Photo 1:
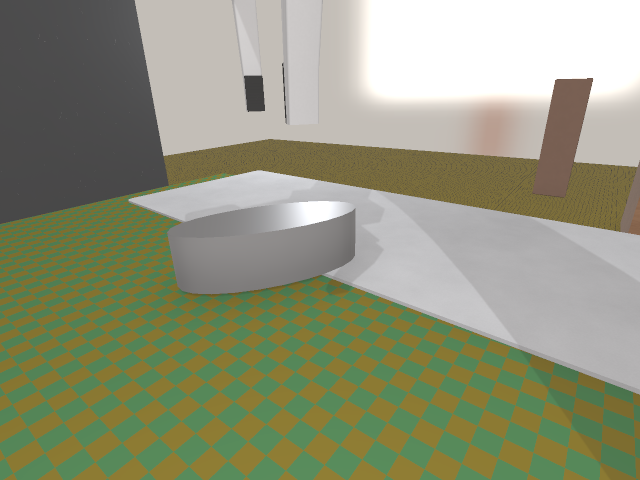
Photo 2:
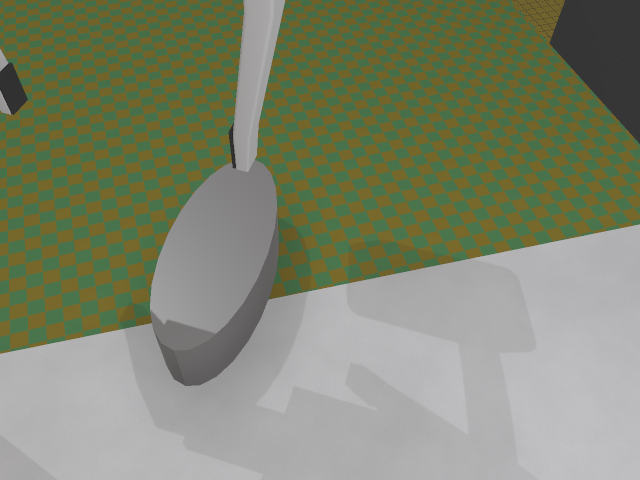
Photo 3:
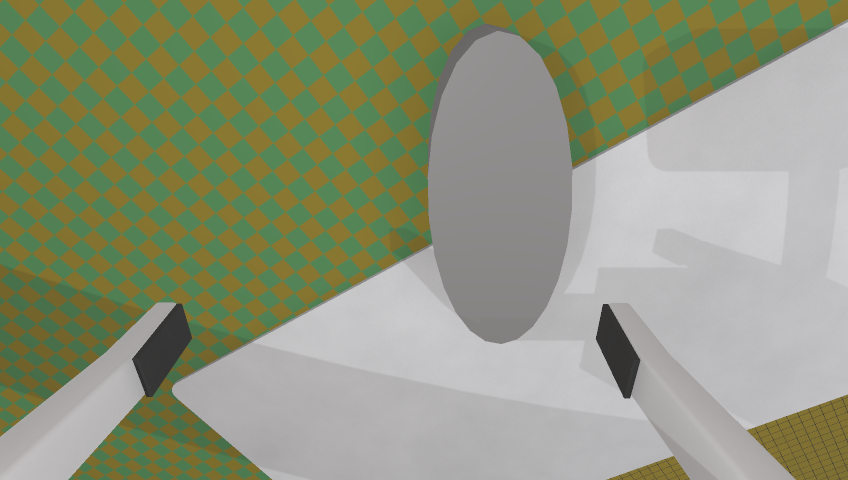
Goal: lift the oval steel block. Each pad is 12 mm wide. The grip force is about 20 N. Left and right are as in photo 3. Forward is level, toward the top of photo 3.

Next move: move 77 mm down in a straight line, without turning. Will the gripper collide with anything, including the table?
Yes
